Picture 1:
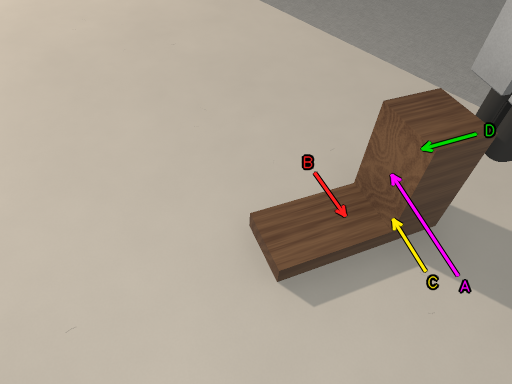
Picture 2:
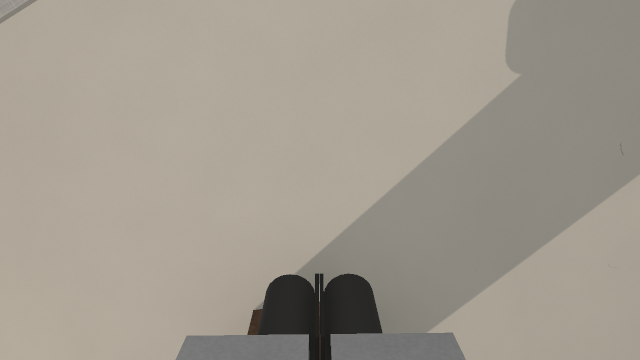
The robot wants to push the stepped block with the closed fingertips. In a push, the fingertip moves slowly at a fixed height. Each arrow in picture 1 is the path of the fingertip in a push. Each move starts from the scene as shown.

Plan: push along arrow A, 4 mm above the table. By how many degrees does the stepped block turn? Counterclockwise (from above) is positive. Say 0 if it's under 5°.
56

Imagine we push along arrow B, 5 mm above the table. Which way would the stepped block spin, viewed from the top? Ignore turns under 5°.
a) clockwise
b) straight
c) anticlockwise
c
